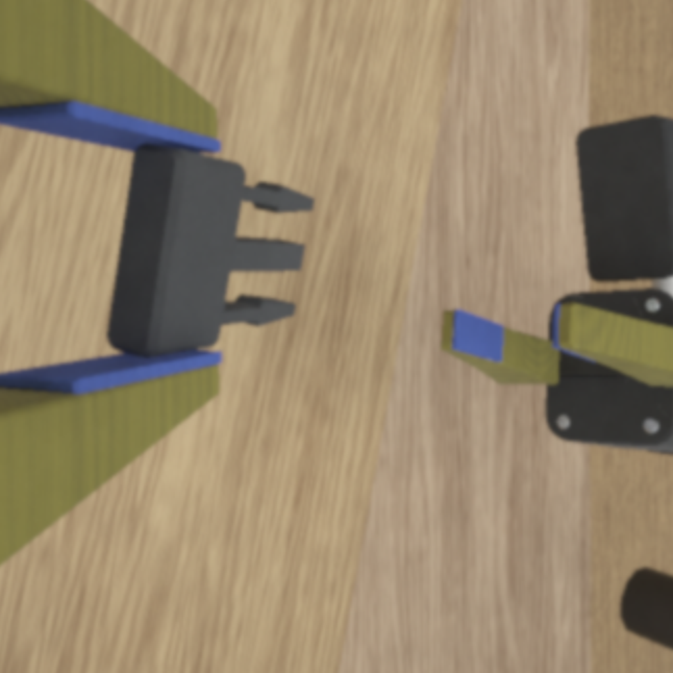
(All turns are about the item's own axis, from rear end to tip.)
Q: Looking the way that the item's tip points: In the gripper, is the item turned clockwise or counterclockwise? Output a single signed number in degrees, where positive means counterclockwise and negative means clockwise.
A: -11
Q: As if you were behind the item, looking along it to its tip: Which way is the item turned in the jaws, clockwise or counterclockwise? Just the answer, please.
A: clockwise
